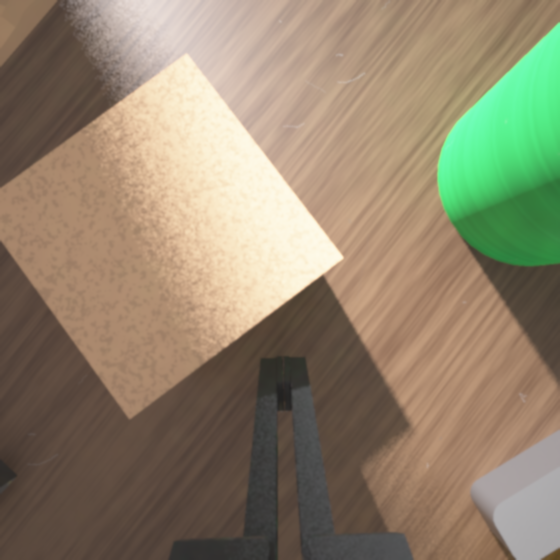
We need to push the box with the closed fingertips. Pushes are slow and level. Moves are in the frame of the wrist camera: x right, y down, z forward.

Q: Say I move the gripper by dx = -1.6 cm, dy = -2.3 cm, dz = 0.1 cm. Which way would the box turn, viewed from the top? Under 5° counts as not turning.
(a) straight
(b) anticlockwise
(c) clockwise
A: a
